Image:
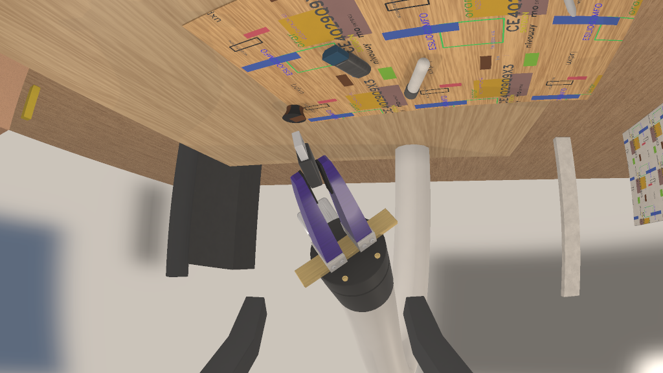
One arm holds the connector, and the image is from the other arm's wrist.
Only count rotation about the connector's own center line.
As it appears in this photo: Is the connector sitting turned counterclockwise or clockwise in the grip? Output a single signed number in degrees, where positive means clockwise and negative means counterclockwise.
+19.1
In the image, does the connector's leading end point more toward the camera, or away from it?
toward
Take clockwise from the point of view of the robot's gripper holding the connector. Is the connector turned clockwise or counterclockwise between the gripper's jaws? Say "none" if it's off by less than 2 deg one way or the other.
counterclockwise
